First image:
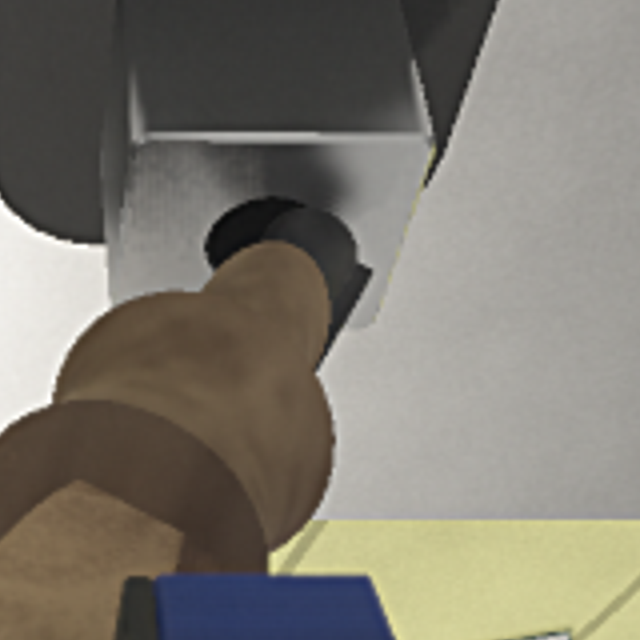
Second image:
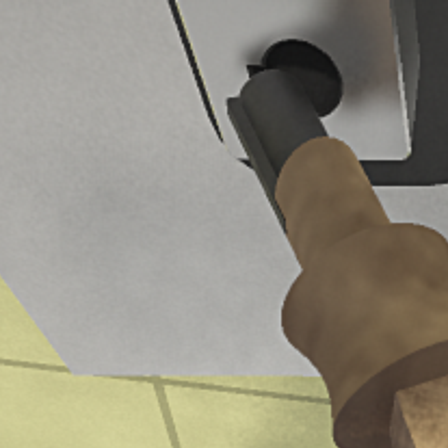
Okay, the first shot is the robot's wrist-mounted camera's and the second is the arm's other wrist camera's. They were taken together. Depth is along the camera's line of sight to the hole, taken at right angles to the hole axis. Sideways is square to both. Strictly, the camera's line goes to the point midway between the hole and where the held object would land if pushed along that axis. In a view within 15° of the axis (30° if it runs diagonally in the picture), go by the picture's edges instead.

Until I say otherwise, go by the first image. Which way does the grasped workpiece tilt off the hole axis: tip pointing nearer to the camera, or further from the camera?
further

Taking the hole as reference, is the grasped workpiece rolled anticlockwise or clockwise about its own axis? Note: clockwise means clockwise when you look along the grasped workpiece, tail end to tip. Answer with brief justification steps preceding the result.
Across its tip, its midline runs from (259, 227) to (362, 277)
Matched to the hole, that would run from (256, 236) to (366, 268)
So it's rolled about 10° clockwise
=> clockwise

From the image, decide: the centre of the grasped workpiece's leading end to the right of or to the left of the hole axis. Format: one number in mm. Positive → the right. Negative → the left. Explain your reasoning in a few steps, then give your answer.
Tip at (310, 252), hole at (262, 242)
Gap along the axis ≈ 1.9 mm
Pushed straight in, it lands at (307, 234)
Its miss has a component of 45.8 px to the right
Scale that way ≈ 13.57 px/mm
Offset = 45.8 / 13.57 = 3.4 mm
=> 3.4

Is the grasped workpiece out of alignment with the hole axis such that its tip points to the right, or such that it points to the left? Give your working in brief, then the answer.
Tip at (310, 252)
30 mm back along its center line: (169, 464)
If it were straight, that would be at (367, 584)
The difference has a component of 171.8 px to the left
At about 16.21 px/mm, that's 171.8 / 16.21 = 10.6 mm
Its tail end leans asin(10.6 / 30) = 21° that way, so its tip points to the right
=> right
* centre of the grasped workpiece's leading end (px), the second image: (270, 98)
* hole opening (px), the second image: (301, 81)
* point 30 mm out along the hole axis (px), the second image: (255, 275)
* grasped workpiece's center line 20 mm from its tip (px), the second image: (343, 242)
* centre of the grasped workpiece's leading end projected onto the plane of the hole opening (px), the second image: (273, 88)
